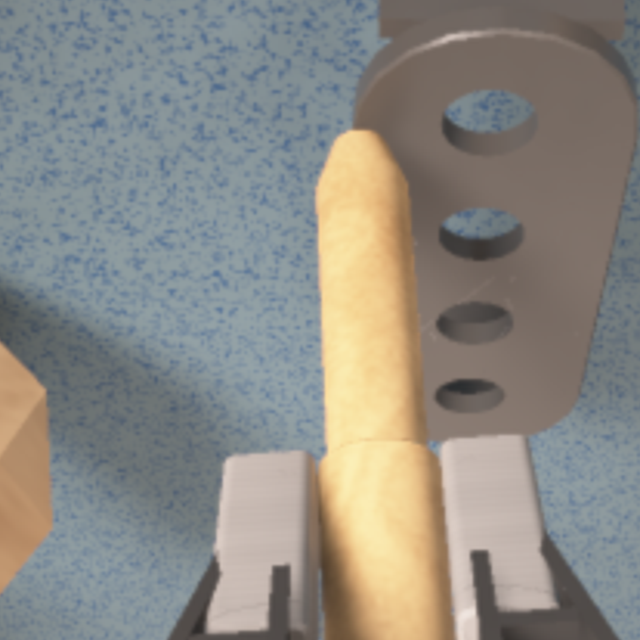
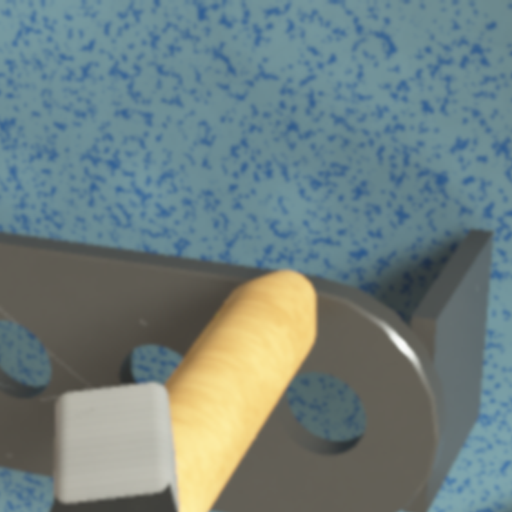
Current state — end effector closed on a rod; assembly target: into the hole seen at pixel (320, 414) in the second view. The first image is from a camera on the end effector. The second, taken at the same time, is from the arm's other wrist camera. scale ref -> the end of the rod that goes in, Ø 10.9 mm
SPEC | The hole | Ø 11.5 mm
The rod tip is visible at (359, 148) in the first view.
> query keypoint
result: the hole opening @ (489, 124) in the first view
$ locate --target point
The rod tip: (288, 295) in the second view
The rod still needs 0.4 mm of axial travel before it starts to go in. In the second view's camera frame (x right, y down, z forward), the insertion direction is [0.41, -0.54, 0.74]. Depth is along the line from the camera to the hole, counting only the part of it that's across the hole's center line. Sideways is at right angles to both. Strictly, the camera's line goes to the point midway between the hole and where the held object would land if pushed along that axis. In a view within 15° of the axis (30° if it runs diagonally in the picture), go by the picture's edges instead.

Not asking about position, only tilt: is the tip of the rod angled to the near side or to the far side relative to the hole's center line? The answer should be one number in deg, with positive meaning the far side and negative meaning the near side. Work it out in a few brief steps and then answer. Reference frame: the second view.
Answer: If it were straight, the rod would be seen about 33° from end-on
It's seen about 35° from end-on
Its back end leans 35 - 33 = 2° to the far side, so its tip points to the near side
Final answer: -2
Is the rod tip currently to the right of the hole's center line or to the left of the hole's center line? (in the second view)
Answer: Left
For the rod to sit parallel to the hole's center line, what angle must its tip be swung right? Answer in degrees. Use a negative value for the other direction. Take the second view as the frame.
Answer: 3
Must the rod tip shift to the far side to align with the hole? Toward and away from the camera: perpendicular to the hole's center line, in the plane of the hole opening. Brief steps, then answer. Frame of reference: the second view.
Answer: The second view: tip at (288, 295), hole at (320, 414)
The first view: tip at (359, 148), hole at (489, 124)
Let g be the gap along the axis, d the offset away from the second view's camera, and s the offset to the right in the second view
s ≈ -11.7 mm
In the second view it looks -9.2 mm out along the axis: 0.58 g + 0.81 d + 0.05 s = -9.2
In the first view it looks -15.8 mm across the axis (right is positive): 0.8 d + 0.6 s = -15.8
Solving: g = 0.5 mm, d = -11.0 mm
Final answer: Yes
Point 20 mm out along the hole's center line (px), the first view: (493, 264)
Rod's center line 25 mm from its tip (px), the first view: (370, 320)
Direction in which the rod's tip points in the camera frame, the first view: [-0.07, -0.89, 0.45]
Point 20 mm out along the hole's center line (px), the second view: (260, 499)
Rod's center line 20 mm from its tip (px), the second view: (226, 385)
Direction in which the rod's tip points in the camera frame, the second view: [0.39, -0.60, 0.70]
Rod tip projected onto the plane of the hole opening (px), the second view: (289, 293)
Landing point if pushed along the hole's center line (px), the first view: (360, 145)
